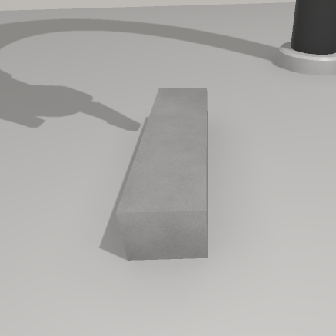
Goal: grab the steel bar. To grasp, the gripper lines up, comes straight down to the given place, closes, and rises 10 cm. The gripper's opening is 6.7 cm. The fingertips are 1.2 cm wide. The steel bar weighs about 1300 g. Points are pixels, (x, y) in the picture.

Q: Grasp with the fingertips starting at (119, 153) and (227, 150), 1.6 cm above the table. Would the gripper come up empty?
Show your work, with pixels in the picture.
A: Way in: clear.
The fingers overlap it by 1.4 cm from their tips.
Width at the pads: 3.8 cm
Once gripped, the pads press on it head-on.
Weight: about 1300 g
Center of mass: (177, 152), 0.1 cm horizontally from the middle of where it's gripped
The pads can hold that.
Answer: No
